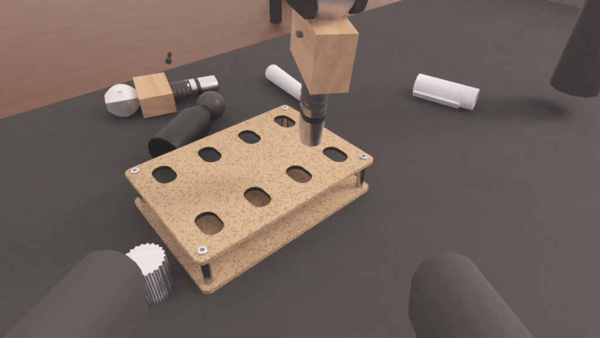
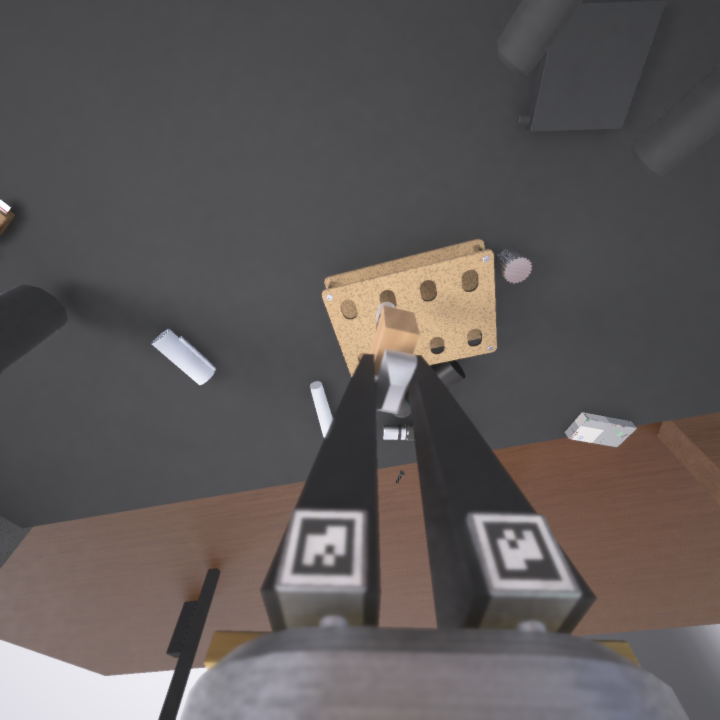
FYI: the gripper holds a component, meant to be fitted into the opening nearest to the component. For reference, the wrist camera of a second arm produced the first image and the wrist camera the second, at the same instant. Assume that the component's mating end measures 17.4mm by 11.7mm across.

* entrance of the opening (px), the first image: (298, 173)
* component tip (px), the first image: (309, 137)
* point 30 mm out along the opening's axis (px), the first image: (299, 131)
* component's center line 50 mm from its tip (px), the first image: (319, 50)
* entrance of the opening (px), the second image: (388, 300)
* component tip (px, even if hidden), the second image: (385, 313)
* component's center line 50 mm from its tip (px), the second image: (389, 350)
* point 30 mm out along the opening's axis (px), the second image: (390, 320)
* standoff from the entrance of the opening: 28 mm
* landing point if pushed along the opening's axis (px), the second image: (383, 294)
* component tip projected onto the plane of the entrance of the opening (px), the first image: (308, 176)
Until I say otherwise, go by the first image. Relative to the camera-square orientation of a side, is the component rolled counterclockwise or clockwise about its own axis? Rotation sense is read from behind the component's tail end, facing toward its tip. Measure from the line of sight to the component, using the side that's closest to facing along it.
counterclockwise
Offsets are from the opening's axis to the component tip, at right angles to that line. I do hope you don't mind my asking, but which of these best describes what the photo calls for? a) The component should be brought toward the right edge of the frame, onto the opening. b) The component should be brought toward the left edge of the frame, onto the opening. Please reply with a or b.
b
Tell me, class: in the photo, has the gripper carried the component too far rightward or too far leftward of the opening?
It has carried it too far rightward.
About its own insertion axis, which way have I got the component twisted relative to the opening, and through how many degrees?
Clockwise, through 28 degrees.
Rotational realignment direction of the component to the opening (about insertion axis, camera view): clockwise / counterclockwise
counterclockwise
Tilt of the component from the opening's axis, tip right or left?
left
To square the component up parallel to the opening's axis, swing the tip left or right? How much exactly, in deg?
right, 3°
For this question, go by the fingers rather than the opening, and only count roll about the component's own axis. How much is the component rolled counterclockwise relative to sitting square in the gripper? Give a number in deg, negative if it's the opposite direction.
-13
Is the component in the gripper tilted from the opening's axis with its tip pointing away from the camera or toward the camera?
away
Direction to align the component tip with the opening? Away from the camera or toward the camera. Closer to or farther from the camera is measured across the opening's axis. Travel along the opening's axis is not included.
away
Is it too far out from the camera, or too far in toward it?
Too far in toward the camera, 2 mm.
